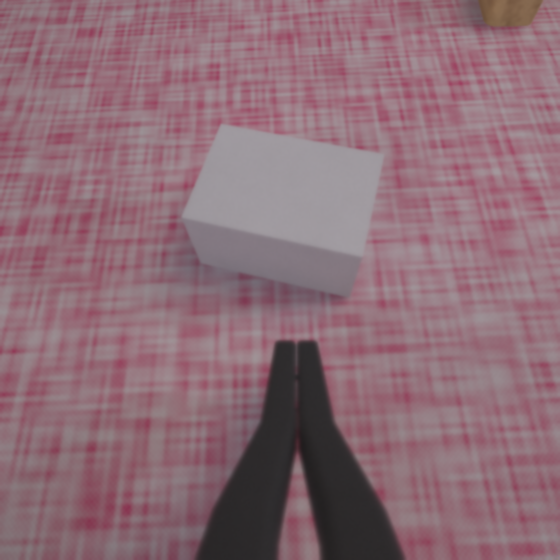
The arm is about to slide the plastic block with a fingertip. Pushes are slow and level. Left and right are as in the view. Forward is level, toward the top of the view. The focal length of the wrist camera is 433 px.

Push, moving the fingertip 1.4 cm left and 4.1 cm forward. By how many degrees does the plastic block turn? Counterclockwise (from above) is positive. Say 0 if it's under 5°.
-24

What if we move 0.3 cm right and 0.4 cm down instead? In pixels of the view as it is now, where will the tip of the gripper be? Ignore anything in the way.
[307, 361]
